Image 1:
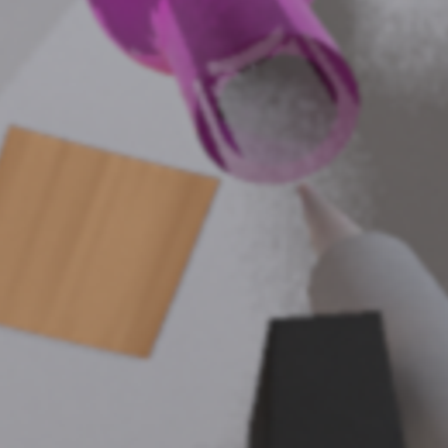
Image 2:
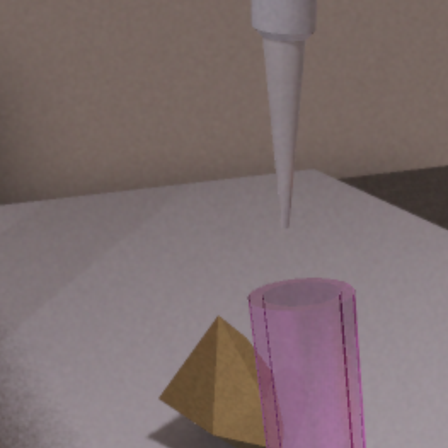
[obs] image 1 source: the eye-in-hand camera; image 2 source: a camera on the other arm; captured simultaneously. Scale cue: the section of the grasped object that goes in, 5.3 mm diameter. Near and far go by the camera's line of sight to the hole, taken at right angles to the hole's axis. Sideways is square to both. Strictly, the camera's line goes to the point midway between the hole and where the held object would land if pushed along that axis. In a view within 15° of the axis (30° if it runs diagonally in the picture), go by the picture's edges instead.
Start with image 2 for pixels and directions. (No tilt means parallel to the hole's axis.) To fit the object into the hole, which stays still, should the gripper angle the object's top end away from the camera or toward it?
Angle the top end 9.3 degrees away from the camera.
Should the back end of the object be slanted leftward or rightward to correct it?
It should be slanted leftward.
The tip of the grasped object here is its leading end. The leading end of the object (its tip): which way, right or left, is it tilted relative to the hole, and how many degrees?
Left, 5.2°
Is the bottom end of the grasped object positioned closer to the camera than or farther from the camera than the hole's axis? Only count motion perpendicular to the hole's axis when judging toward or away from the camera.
Farther
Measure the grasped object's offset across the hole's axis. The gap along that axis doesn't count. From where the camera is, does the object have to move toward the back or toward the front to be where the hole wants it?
front
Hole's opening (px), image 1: (278,110)
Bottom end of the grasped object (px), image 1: (304,188)
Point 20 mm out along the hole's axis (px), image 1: (330,207)
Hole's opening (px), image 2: (301,293)
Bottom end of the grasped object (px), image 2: (285,227)
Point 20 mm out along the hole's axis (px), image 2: (287,144)
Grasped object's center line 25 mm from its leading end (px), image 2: (284,35)
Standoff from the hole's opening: 8.5 mm
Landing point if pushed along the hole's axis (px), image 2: (291,286)
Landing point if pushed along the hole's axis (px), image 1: (283,149)
